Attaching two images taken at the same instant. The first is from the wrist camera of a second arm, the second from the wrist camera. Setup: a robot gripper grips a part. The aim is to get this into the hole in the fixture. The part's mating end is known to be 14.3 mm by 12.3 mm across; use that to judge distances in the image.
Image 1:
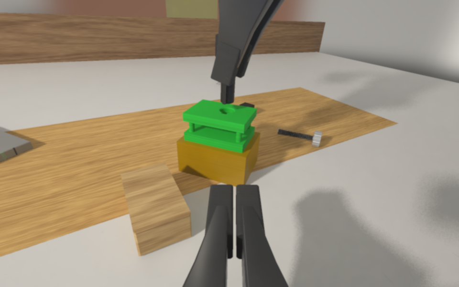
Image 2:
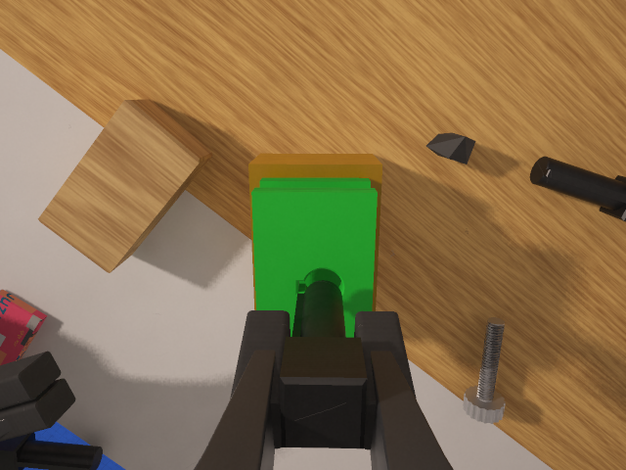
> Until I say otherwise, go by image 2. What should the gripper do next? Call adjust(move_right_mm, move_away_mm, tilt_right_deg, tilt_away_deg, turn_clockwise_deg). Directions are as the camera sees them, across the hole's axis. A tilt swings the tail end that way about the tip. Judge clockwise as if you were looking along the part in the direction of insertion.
adjust(0.1, 0.2, 0, 0, 0)
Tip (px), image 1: [227, 101]
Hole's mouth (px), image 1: [227, 110]
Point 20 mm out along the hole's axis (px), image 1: [228, 88]
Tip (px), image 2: [323, 297]
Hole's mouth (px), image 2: [323, 287]
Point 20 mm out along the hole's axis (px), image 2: [323, 315]
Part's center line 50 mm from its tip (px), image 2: [322, 400]
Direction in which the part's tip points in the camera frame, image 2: [0.02, -0.30, 0.95]
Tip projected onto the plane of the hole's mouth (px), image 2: [322, 286]
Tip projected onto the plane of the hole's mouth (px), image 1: [226, 110]
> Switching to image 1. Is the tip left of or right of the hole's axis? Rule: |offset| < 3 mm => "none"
none
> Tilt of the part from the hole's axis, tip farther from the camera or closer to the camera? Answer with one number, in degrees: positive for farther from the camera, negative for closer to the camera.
0
